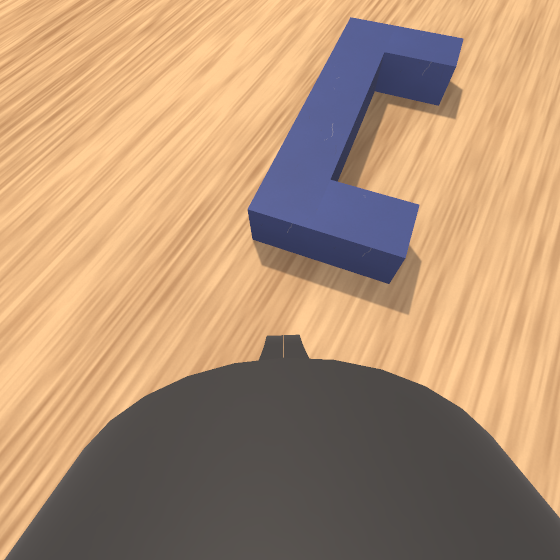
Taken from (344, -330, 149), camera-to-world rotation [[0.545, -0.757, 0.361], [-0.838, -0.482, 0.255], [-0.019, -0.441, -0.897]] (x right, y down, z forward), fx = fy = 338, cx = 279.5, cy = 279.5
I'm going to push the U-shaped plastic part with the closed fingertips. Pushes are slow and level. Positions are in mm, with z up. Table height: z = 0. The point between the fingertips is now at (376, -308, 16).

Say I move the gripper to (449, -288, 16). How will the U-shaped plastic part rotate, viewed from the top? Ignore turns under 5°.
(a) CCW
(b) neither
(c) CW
b
